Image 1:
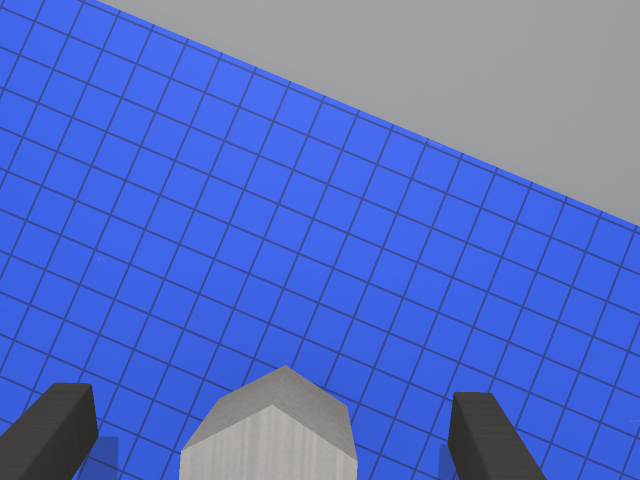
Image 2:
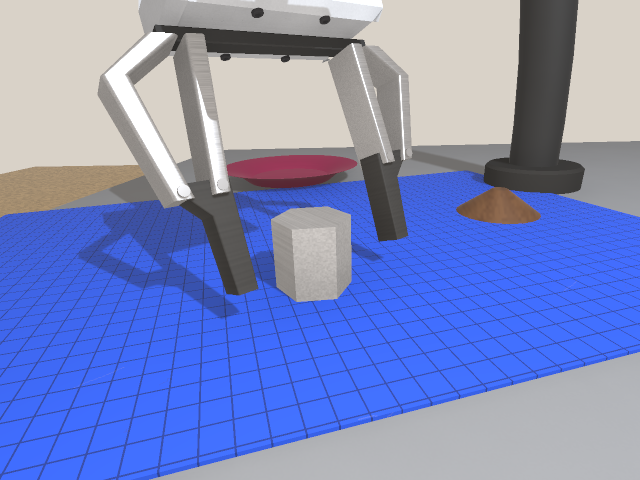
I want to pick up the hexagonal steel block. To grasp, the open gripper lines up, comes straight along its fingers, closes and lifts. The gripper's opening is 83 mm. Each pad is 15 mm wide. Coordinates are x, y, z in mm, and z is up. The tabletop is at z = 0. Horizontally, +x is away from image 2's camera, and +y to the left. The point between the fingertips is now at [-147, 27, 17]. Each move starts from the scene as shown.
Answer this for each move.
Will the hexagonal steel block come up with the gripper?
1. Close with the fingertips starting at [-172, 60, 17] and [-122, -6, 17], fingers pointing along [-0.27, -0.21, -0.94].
Yes
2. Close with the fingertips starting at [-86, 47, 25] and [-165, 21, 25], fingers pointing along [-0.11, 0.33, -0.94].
Yes
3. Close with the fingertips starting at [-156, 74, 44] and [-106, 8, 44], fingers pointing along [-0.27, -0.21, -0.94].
No
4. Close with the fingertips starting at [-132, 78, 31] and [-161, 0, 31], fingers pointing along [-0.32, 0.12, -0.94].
Yes
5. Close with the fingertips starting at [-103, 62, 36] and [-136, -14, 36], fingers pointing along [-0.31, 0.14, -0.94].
No
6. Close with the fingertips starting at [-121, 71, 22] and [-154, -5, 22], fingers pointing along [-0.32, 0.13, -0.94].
Yes
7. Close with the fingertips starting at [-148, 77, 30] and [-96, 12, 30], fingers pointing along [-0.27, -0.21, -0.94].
No
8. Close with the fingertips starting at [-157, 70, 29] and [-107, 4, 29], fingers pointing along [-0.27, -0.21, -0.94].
Yes
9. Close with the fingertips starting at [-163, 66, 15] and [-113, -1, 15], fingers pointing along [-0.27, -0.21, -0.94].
Yes
